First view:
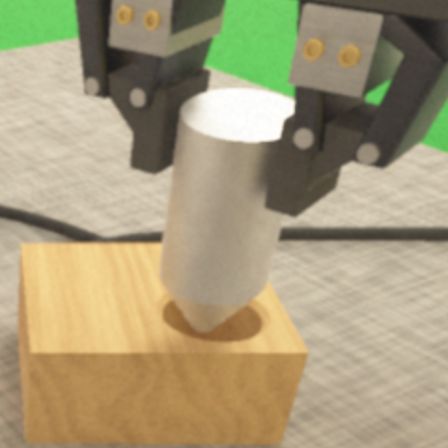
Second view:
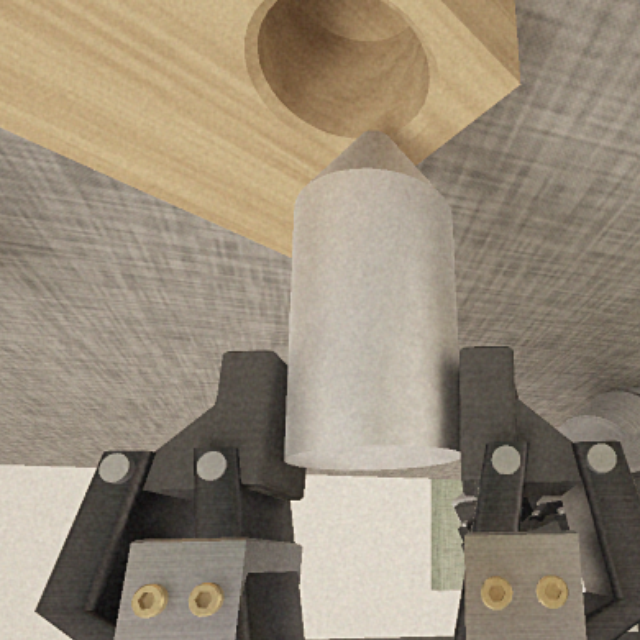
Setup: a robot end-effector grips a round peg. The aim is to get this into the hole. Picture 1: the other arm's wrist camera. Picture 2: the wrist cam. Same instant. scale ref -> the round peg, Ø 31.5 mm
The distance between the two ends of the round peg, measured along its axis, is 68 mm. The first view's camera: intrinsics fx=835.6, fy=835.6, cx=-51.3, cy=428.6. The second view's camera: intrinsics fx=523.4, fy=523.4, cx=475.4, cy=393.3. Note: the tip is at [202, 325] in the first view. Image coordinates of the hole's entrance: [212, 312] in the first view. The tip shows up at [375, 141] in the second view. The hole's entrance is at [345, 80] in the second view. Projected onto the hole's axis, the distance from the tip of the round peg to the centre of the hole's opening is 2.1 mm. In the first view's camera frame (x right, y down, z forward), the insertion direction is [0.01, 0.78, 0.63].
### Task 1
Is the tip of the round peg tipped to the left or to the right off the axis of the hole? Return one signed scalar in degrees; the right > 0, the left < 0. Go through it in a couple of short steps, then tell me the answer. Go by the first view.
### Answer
Tip at [202, 325]
50 mm back along its center line: [230, 178]
If it were straight, that would be at [234, 171]
The difference has a component of 2.1 px to the left
At about 3.77 px/mm, that's 2.1 / 3.77 = 0.6 mm
Its rear end leans asin(0.6 / 50) = 1° that way, so its tip points to the right
=> 1
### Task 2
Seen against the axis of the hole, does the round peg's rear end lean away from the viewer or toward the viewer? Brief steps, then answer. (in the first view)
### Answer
If it were straight, the round peg would be seen about 59° from end-on
It's seen about 54° from end-on
Its rear end leans 59 - 54 = 5° toward the viewer, so its tip points away from the viewer
=> Toward
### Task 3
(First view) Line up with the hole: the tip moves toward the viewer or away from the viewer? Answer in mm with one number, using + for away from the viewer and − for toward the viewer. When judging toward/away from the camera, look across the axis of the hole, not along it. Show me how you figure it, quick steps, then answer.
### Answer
The first view: tip at [202, 325], hole at [212, 312]
The second view: tip at [375, 141], hole at [345, 80]
Let g be the gap along the axis, d the offset away from the first view's camera, and s the offset to the right in the first view
s ≈ -2.3 mm
In the first view it looks -4.7 mm out along the axis: 0.87 g + 0.5 d = -4.7
In the second view it looks 9.9 mm out along the axis: 0.65 g - 0.57 d - 0.5 s = 9.9
Solving: g = 2.1 mm, d = -13.0 mm
=> 13.0
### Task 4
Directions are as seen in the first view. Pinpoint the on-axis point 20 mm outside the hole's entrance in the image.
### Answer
[224, 256]
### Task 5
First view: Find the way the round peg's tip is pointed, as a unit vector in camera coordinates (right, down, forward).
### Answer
[0.06, 0.72, 0.69]
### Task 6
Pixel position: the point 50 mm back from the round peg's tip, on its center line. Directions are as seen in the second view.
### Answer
[376, 364]
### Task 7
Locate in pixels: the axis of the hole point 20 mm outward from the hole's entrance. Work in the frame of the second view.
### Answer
[339, 163]
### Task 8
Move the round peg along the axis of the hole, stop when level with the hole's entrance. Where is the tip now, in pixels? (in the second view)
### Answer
[375, 134]
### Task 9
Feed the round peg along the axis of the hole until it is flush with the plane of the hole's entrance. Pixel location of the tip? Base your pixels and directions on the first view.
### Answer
[201, 331]
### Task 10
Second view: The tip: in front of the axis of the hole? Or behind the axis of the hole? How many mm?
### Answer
Behind, 11.6 mm
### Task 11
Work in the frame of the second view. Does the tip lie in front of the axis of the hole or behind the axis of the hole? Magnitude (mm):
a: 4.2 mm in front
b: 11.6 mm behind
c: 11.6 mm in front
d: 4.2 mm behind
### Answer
b
